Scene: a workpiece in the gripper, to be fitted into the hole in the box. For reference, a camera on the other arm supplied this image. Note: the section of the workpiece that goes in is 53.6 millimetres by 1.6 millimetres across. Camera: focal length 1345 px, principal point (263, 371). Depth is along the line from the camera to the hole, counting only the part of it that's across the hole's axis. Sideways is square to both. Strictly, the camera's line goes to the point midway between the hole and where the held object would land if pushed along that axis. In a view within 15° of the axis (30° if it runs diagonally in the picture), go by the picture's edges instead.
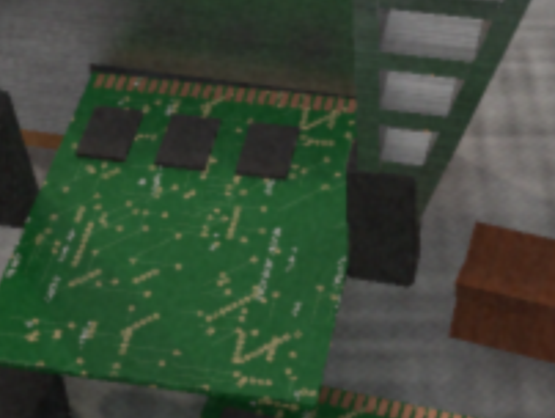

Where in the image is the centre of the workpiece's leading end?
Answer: (236, 89)
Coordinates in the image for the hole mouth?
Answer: (236, 90)
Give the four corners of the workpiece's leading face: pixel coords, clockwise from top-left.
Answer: (96, 72), (381, 100), (381, 108), (97, 79)
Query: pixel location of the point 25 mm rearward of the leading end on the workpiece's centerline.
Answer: (204, 185)
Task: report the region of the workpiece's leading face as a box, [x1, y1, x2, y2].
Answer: [96, 72, 381, 108]
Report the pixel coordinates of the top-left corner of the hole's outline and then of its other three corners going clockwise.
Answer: (88, 63), (390, 100), (389, 119), (91, 81)
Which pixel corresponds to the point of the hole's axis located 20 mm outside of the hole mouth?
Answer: (206, 157)
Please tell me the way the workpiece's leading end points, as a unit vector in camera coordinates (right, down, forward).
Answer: [0.20, -0.77, 0.61]
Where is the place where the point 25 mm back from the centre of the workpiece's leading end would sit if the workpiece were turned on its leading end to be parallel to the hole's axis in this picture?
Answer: (197, 174)
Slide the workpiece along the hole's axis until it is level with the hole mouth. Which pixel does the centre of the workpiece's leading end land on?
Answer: (238, 86)
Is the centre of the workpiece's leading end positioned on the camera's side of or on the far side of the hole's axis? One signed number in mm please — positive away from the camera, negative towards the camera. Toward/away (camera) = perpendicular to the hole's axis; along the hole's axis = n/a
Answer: -1.1
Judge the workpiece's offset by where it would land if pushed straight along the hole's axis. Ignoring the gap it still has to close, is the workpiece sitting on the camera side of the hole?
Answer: Yes
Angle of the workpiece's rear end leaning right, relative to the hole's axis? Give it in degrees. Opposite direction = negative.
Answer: 4.0
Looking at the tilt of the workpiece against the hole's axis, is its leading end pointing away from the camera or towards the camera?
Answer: Towards
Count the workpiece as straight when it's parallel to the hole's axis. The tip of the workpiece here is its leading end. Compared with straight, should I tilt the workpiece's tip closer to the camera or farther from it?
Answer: Farther from the camera.
